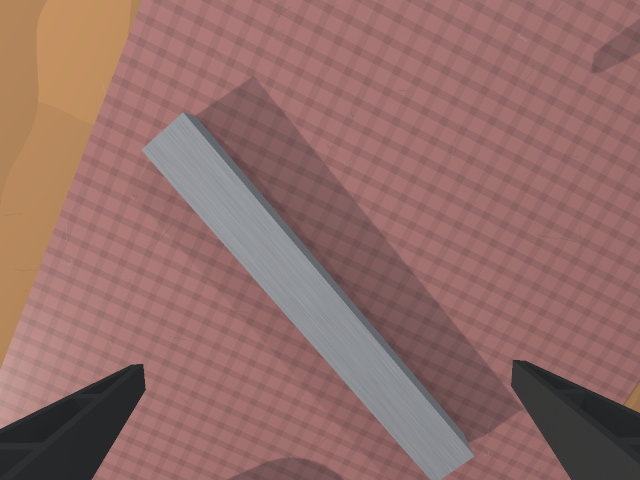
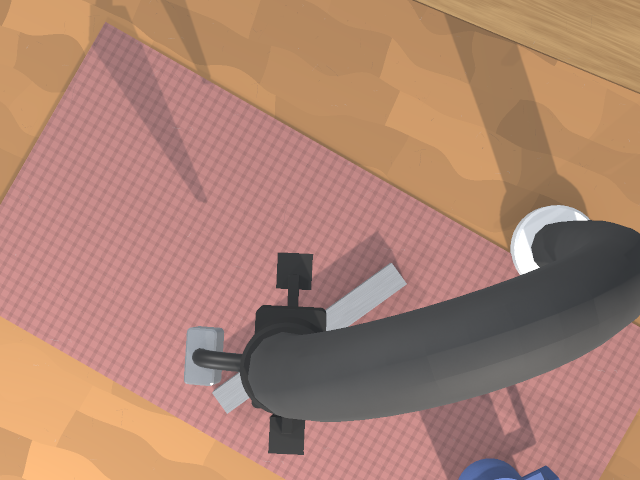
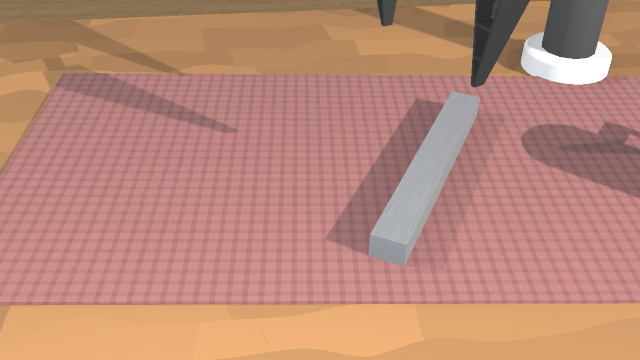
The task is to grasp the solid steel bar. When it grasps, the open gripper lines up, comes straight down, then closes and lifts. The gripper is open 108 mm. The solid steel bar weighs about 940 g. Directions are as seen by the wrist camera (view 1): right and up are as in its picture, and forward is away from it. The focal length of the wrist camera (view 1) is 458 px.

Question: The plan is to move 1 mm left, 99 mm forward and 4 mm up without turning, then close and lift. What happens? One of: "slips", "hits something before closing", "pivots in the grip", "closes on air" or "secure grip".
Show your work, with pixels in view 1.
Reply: Open fingertips: [217, 310] and [428, 307]
Their height above the table: 14 mm
Way in: clear.
The fingers overlap it by 6 mm from their tips.
They meet a corner or a slope.
That's too steep for friction to hold.
Answer: slips
